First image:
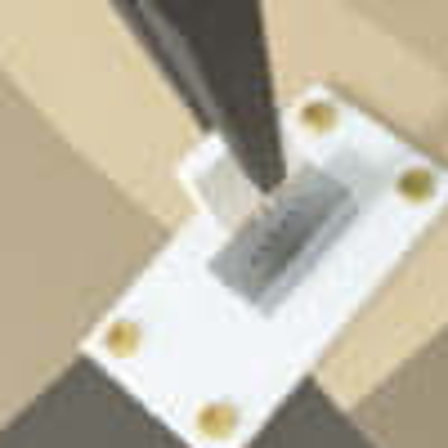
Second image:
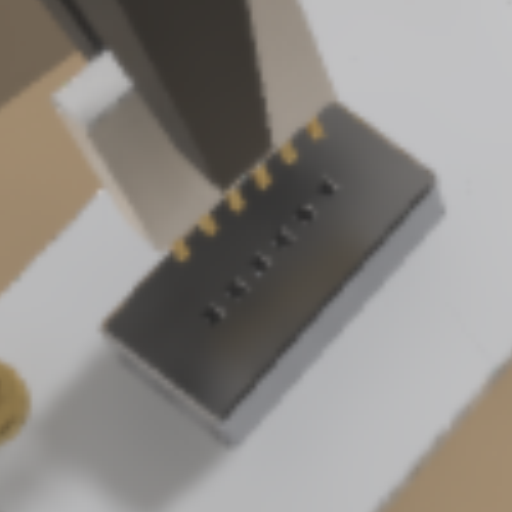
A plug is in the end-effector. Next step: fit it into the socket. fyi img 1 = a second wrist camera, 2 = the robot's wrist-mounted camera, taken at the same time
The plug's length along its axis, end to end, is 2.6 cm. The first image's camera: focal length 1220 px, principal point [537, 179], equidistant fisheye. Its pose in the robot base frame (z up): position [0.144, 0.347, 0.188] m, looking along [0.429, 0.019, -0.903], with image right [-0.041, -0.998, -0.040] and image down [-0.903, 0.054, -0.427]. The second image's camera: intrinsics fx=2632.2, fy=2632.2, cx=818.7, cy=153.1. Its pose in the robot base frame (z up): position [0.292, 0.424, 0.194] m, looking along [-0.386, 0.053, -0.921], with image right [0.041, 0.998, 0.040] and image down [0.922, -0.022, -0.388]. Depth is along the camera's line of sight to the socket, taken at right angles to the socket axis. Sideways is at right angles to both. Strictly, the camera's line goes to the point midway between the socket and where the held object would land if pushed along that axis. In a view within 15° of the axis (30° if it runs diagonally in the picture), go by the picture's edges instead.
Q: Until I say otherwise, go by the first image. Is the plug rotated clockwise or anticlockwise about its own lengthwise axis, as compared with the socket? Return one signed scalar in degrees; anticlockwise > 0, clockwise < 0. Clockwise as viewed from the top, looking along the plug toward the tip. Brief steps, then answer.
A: Across its tip, its midline runs from [233, 239] to [295, 181]
Matched to the socket, that would run from [236, 242] to [292, 178]
So it's rolled about 6° clockwise
Answer: -6
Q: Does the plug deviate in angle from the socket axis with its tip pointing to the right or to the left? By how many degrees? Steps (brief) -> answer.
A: Tip at [264, 210]
10 mm back along its center line: [250, 183]
If it were straight, that would be at [248, 182]
The difference has a component of 1.5 px to the right
At about 6.71 px/mm, that's 1.5 / 6.71 = 0.2 mm
Its top leans asin(0.2 / 10) = 1° that way, so its tip points to the left
Answer: Left, 1 deg
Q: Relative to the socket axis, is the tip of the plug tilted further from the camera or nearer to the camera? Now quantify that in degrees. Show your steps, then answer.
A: Tip at [264, 210]
10 mm back along its center line: [250, 183]
If it were straight, that would be at [248, 182]
The difference has a component of 2.3 px nearer to the camera
At about 5.87 px/mm, that's 2.3 / 5.87 = 0.4 mm
Its top leans asin(0.4 / 10) = 2° that way, so its tip points further from the camera
Answer: Further, 2 deg
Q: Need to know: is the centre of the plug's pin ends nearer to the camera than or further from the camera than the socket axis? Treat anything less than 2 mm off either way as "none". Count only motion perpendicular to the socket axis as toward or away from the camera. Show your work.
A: The first image: tip at [264, 210], socket at [278, 229]
The second image: tip at [250, 194], socket at [270, 251]
Let g be the gap along the axis, d the offset away from the first image's camera, and s the offset to the right in the first image
s ≈ -0.4 mm
In the first image it looks 3.7 mm out along the axis: 0.45 g + 0.89 d = 3.7
In the second image it looks 4.3 mm out along the axis: 0.38 g - 0.92 d - 0.12 s = 4.3
Solving: g = 9.6 mm, d = -0.7 mm
Answer: none
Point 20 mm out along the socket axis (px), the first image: [248, 176]
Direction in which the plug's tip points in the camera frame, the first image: [0.00, 0.41, 0.91]
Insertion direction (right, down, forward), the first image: [0.04, 0.43, 0.90]
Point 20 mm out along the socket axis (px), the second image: [225, 146]
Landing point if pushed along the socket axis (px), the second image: [270, 241]
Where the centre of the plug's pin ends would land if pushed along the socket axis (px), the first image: [278, 233]
